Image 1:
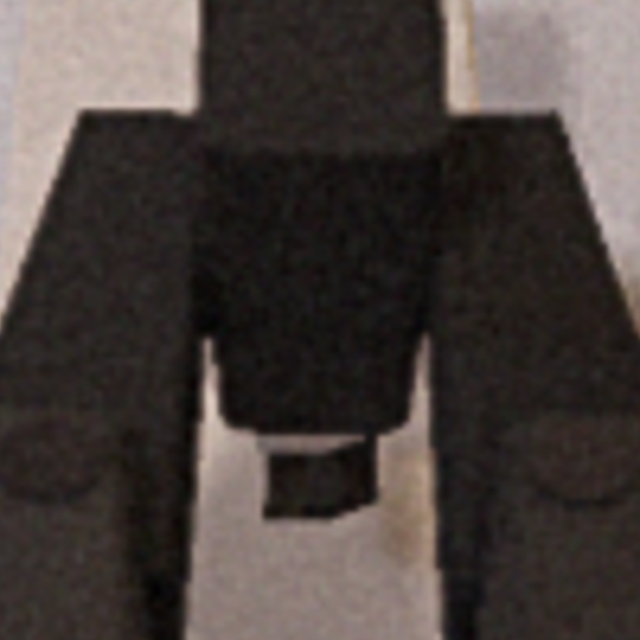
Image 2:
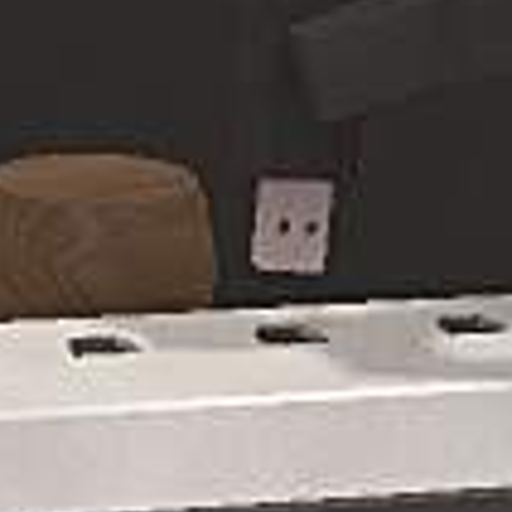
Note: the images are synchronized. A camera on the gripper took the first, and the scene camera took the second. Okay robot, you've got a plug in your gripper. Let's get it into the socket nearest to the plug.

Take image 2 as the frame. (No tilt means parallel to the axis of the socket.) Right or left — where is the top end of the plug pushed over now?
It is pushed over to the right.

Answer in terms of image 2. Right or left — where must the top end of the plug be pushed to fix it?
It must be pushed to the left.

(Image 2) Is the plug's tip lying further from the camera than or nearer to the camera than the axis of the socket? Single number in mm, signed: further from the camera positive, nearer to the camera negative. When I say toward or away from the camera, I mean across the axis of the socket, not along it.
-0.9
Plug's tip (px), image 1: x=314, y=396
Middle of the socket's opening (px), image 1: x=321, y=464
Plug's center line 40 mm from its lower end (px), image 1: x=320, y=116
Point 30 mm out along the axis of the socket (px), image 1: x=325, y=267
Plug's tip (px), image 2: x=283, y=264
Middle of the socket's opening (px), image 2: x=288, y=334
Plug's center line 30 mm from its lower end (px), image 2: x=308, y=30
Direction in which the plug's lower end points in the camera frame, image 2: [-0.09, 0.98, 0.17]
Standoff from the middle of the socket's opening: 9.4 mm
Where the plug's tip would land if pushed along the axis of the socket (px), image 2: x=281, y=336
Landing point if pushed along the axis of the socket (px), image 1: x=313, y=450
